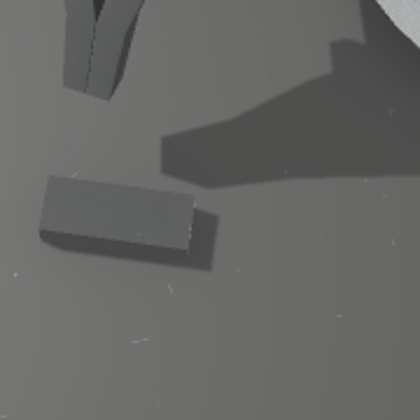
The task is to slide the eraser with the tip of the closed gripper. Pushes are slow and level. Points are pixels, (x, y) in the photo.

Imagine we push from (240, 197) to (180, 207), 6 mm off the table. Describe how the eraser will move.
It slides along with almost no turn.
